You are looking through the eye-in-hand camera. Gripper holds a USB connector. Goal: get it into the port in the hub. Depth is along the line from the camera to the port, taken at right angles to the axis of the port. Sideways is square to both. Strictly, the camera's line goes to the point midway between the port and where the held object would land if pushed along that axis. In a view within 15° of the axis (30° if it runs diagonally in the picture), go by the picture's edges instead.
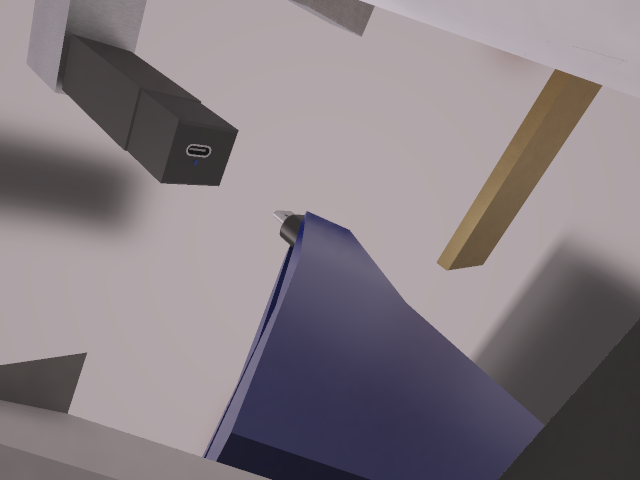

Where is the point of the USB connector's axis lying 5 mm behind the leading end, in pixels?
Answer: (292, 222)
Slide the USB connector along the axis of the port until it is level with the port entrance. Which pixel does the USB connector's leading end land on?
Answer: (205, 151)
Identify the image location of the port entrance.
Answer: (198, 150)
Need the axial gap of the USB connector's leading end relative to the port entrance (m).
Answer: 0.0438 m
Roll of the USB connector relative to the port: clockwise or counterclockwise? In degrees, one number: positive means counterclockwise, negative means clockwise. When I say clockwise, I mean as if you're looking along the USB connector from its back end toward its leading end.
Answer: -3
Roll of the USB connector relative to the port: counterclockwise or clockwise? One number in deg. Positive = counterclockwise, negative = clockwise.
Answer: -3
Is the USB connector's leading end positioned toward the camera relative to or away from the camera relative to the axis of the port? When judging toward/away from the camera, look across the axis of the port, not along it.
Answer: Away
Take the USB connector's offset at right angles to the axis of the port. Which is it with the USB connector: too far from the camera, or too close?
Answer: Too far from the camera, 2.4 mm.
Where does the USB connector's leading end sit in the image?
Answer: (282, 213)
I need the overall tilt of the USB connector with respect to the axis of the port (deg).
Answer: 2°
